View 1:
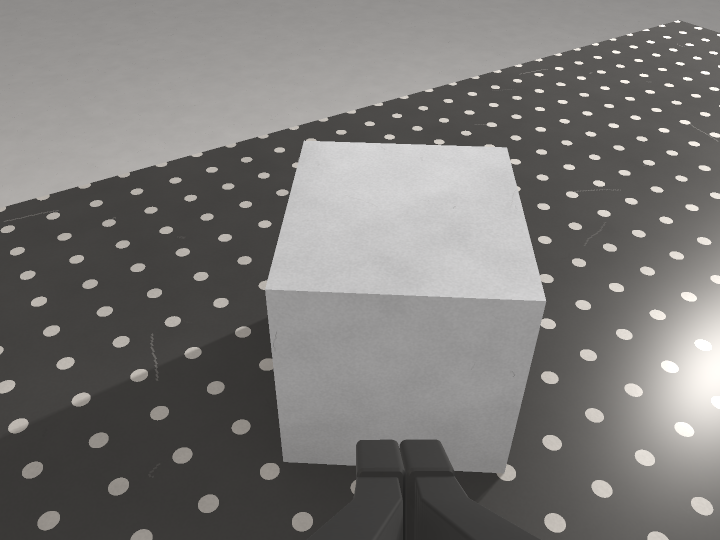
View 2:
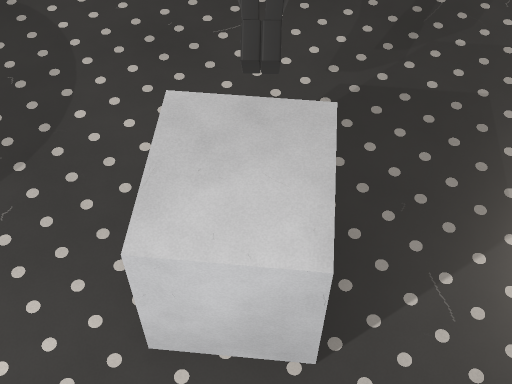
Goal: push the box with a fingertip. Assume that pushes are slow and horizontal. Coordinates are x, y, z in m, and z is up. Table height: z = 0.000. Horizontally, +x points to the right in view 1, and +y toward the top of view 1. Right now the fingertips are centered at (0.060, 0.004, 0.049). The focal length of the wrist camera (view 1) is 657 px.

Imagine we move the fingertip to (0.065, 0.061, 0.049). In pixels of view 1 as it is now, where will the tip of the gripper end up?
(404, 316)

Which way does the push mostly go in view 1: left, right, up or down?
up

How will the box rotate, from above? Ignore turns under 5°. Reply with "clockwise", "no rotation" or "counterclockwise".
no rotation

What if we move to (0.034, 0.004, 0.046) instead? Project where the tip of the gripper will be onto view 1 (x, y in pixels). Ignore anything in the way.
(275, 503)

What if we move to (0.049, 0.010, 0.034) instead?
(344, 512)
